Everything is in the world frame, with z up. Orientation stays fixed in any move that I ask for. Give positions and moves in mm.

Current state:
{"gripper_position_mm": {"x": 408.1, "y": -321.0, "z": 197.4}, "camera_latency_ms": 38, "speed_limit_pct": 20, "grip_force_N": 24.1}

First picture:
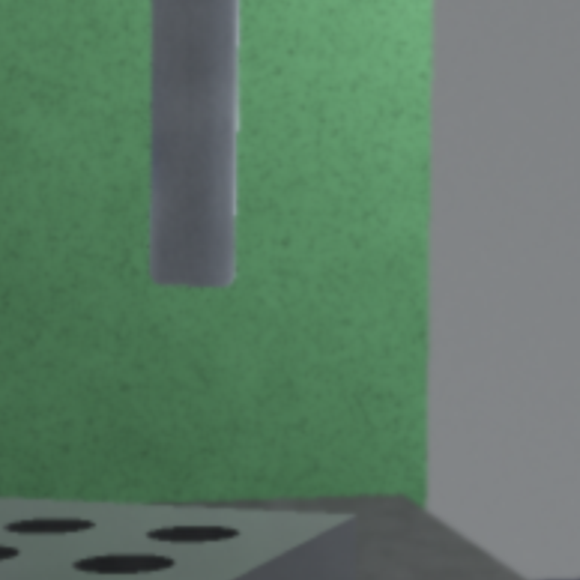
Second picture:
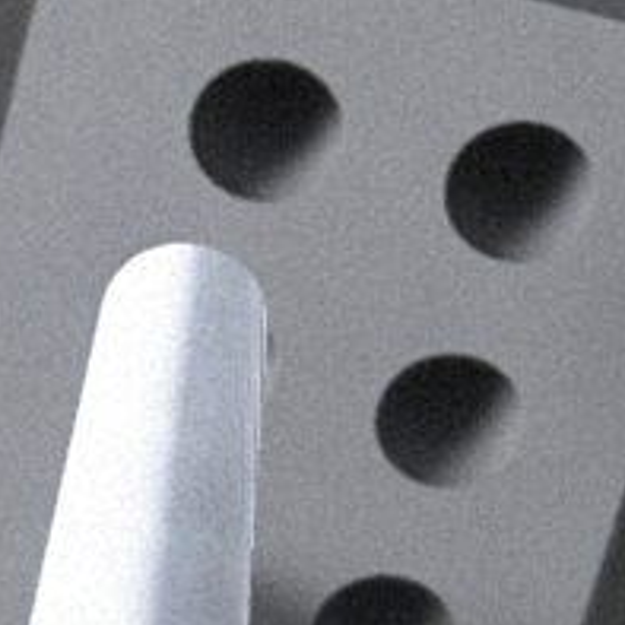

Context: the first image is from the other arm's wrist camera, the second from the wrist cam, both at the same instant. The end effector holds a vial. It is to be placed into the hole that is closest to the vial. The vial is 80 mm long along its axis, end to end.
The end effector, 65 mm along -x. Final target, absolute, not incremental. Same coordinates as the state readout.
{"x": 343.1, "y": -321.0, "z": 197.4}
